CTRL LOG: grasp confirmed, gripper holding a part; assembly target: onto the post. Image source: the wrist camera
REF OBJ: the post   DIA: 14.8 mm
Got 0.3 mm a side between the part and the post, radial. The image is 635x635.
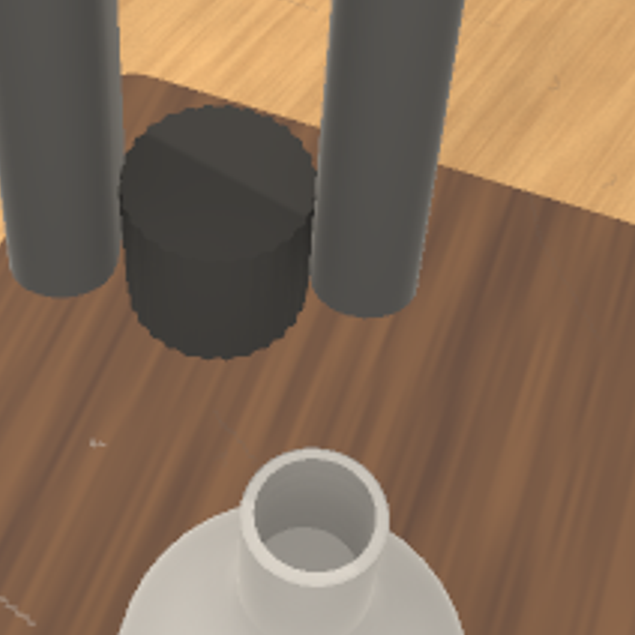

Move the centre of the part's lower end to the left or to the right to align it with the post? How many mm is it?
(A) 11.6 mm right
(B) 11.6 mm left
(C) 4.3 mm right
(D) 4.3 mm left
A
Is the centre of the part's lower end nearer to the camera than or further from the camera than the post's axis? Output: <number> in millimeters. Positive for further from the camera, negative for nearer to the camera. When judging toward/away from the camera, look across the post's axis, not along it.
26.5
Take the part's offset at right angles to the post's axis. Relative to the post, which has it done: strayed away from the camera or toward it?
away
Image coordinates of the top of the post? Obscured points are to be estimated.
[315, 514]
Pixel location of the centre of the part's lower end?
[217, 282]
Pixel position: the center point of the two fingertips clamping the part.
[216, 255]
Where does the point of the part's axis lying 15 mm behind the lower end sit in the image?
[218, 199]
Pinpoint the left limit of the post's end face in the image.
[240, 509]
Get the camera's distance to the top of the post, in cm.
14.0 cm
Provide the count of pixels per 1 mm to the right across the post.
10.2
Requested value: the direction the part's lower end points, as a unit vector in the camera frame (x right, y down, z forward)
[-0.03, 0.56, 0.83]
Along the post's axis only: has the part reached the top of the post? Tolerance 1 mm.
Yes
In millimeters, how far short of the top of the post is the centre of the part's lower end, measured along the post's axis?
0.1 mm
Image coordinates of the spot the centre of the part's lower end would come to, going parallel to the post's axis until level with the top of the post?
[217, 283]
